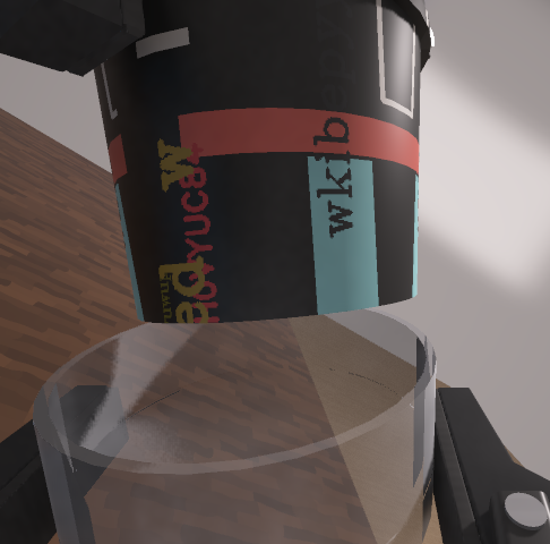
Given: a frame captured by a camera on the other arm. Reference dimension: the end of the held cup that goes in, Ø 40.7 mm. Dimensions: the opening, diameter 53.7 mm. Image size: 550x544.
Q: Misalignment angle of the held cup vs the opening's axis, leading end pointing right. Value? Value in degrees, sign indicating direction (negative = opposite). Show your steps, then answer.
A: Leading end at (285, 301)
30 mm back along its center line: (271, 107)
If it were straight, that would be at (273, 95)
The difference has a component of 0.9 px left
At about 6.95 px/mm, that's 0.9 / 6.95 = 0.1 mm
Its rear end leans asin(0.1 / 30) = 0° that way
=> 0
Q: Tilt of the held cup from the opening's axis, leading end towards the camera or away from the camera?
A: towards
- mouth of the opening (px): (256, 350)
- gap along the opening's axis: 7.9 mm
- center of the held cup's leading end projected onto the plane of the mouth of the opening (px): (288, 349)
